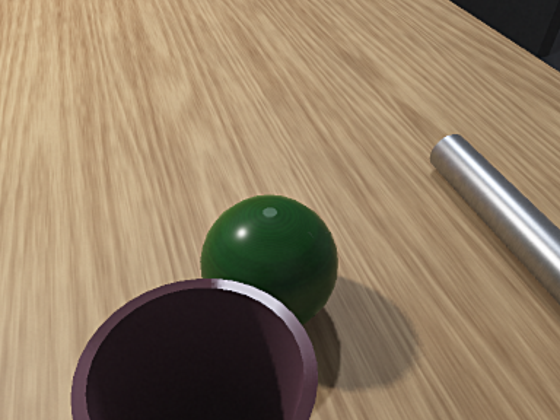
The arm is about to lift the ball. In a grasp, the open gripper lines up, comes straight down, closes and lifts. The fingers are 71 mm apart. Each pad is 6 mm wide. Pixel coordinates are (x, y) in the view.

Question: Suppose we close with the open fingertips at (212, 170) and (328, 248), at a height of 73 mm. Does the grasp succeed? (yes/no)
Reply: no
